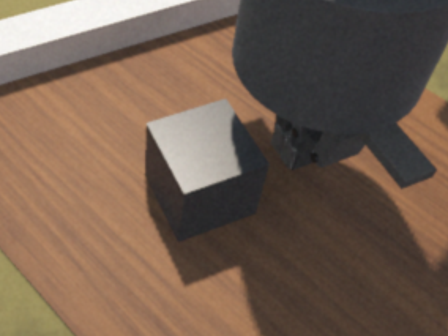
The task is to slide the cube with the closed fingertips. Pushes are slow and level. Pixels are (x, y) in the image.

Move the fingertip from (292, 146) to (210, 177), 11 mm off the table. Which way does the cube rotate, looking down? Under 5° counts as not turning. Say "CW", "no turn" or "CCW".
no turn
